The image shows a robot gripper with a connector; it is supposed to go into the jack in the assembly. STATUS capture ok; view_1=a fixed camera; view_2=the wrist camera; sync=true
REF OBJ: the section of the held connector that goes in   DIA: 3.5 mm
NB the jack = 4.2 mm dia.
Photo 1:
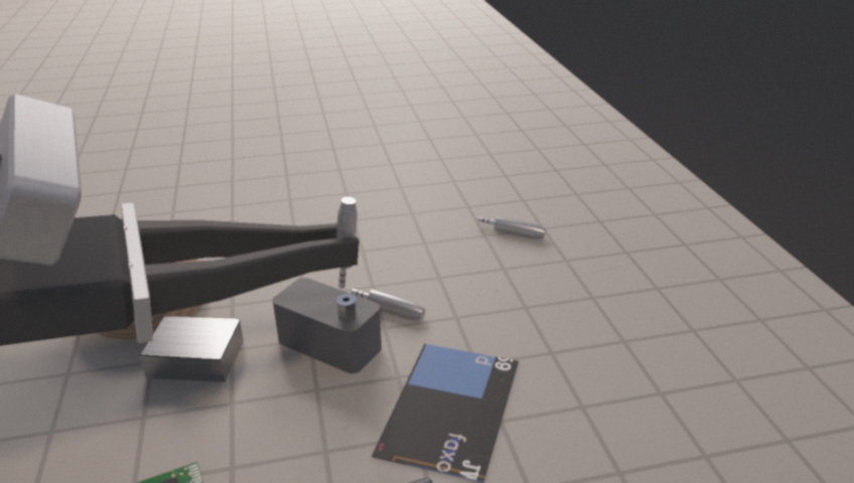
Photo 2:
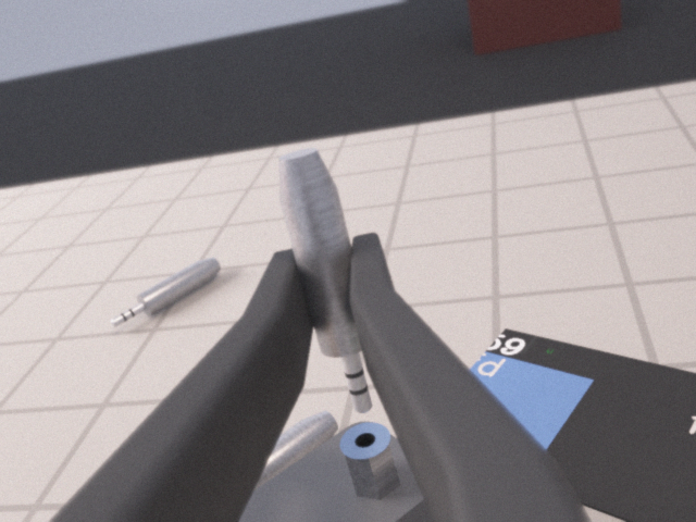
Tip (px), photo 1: (341, 287)
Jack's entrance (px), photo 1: (346, 299)
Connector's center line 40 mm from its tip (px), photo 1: (347, 217)
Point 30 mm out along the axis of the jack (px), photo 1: (342, 251)
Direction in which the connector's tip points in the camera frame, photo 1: [-0.12, 0.88, 0.46]
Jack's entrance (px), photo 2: (365, 440)
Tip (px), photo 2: (363, 409)
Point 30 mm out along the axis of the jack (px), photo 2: (329, 313)
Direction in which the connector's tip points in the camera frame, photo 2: [0.22, 0.92, 0.33]
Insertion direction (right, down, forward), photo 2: [0.21, 0.86, 0.47]
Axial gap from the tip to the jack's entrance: 9.4 mm
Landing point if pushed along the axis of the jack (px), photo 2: (374, 446)
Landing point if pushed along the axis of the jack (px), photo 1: (342, 302)
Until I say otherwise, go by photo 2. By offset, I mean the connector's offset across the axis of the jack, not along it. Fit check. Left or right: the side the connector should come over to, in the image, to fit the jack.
Left
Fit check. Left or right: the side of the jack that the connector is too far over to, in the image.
Right
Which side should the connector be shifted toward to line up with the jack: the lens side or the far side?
the far side
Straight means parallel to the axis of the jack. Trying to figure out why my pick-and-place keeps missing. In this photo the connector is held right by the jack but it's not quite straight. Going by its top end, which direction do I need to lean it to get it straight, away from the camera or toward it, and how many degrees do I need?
Toward the camera, 8°
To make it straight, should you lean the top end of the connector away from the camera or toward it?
toward
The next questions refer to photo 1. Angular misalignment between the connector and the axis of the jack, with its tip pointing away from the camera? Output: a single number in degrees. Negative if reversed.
-3
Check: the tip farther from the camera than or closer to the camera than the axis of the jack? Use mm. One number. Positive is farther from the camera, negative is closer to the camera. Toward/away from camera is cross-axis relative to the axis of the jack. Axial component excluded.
-2.2
